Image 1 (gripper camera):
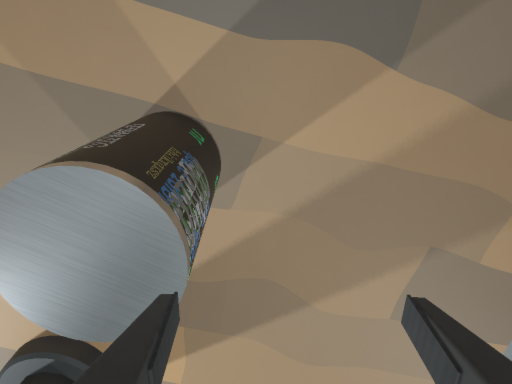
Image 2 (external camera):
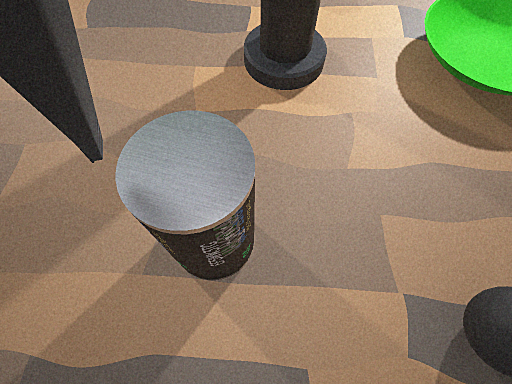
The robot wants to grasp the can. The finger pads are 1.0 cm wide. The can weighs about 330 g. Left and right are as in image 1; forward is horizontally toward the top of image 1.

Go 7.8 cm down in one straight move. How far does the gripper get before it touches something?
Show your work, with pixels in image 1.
Path of the gripper's tip: (291, 307) to (275, 199)
Height above the table: 14.2 cm to 6.4 cm
After 2.1 cm, a finger hits the can at (187, 258).
Answer: About 2.1 cm
